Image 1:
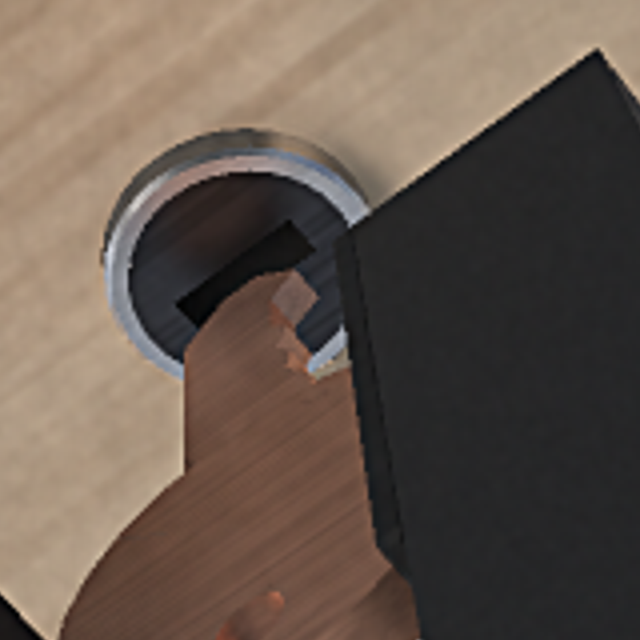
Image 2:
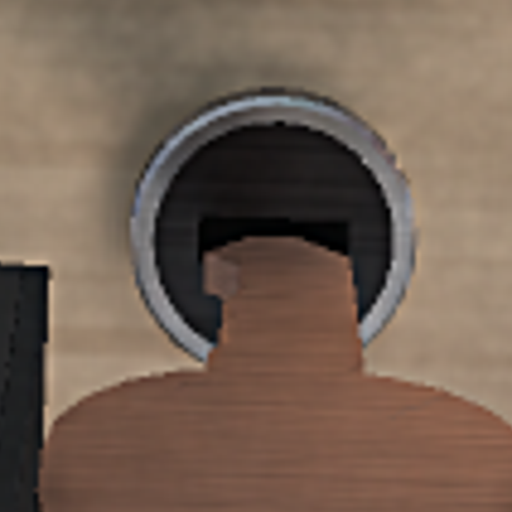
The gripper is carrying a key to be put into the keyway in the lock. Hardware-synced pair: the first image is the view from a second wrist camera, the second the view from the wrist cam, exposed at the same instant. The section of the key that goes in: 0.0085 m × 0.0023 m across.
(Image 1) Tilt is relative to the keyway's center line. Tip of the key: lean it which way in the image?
Left
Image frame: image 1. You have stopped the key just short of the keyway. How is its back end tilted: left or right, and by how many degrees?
Left, 3.2°
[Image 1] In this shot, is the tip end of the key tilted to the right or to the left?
It's tilted to the right.
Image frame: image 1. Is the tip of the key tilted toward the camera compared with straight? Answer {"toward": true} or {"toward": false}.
{"toward": false}
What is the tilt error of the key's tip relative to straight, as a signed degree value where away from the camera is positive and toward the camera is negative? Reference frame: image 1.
+6.3°
